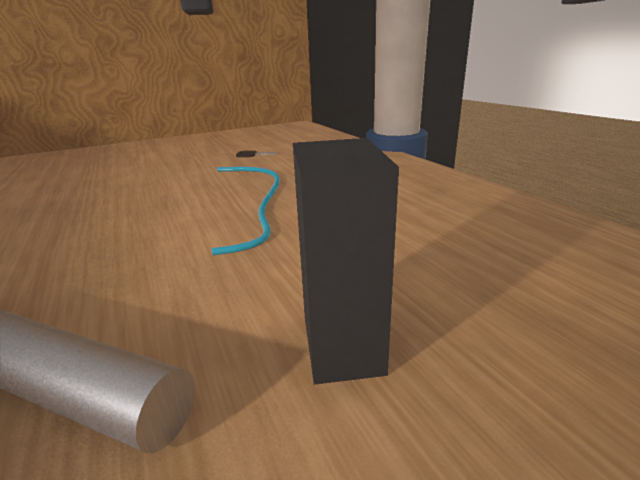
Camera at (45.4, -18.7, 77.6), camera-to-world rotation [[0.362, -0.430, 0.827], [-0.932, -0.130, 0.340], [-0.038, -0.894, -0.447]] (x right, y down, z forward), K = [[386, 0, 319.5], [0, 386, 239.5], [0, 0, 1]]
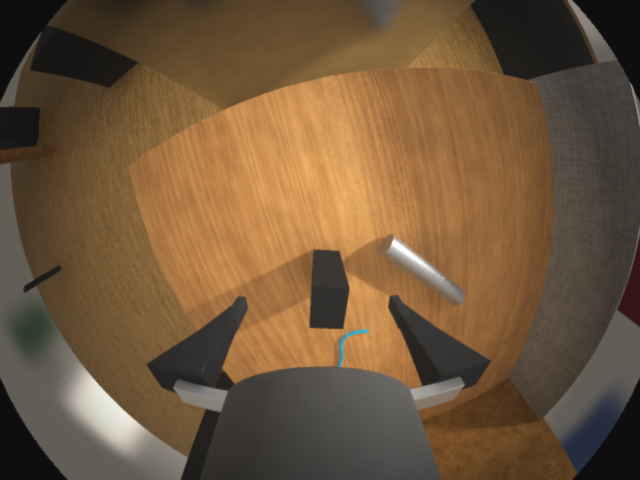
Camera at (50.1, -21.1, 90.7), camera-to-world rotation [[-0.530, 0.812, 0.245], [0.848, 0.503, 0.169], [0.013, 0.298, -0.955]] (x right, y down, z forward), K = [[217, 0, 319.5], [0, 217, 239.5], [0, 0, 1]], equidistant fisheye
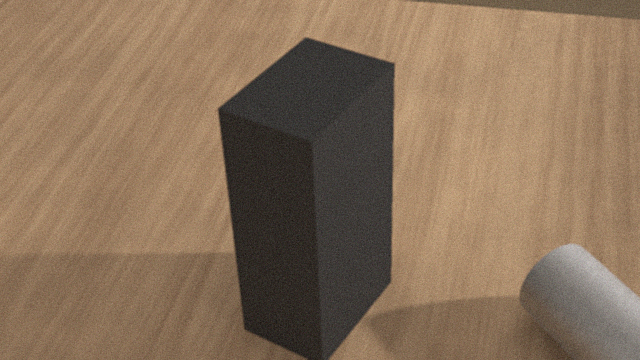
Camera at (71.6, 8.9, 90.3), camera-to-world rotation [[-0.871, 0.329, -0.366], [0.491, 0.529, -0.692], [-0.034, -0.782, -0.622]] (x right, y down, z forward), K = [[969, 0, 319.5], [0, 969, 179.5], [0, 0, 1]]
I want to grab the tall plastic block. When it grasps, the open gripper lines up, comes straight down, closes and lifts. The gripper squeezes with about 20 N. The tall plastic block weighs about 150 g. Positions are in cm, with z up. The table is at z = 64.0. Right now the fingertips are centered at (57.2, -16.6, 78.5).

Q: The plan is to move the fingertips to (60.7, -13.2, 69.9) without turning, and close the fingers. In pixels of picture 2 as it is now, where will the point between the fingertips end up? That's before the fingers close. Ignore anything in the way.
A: (326, 296)

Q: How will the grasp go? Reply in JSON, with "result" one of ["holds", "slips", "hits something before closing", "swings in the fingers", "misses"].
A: {"result": "holds"}

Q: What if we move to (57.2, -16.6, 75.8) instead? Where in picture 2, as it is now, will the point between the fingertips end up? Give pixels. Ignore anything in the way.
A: (317, 285)

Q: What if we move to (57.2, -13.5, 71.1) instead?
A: (344, 276)

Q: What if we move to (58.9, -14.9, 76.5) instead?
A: (324, 313)

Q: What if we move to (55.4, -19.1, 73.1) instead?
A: (303, 240)

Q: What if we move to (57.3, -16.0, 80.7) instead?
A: (326, 329)

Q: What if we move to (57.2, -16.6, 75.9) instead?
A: (317, 285)

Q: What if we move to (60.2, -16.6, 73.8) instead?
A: (300, 298)

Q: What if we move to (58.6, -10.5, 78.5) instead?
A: (373, 346)
